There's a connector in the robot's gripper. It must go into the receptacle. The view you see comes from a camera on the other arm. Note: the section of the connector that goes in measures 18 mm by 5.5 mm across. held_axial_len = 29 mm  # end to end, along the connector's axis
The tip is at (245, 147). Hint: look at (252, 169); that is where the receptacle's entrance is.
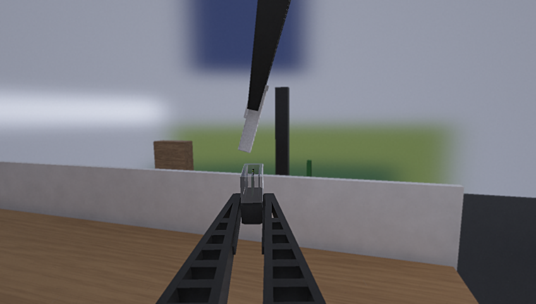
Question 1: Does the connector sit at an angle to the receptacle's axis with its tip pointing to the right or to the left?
Left

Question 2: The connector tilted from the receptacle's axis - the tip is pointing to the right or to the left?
Left
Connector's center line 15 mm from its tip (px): (254, 115)
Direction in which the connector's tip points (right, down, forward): [-0.27, 0.94, 0.21]
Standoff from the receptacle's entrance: 0.0116 m
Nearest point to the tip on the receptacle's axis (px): (252, 145)
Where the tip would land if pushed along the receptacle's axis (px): (246, 171)
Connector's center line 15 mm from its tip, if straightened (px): (244, 114)
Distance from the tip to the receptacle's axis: 0.0050 m
